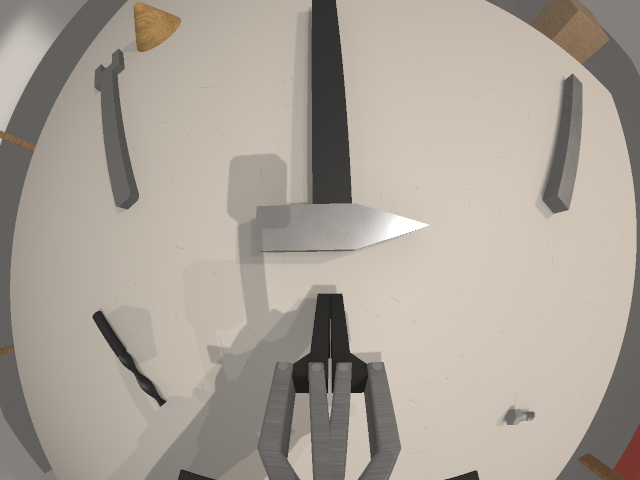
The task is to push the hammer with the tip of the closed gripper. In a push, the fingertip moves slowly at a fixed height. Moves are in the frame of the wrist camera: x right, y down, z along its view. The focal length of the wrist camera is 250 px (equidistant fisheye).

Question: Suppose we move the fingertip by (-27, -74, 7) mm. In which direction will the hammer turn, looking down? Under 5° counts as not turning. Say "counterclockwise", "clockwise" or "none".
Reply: clockwise

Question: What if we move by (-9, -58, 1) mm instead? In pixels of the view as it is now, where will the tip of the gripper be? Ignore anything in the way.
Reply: (316, 211)

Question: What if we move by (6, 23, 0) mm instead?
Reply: (338, 336)
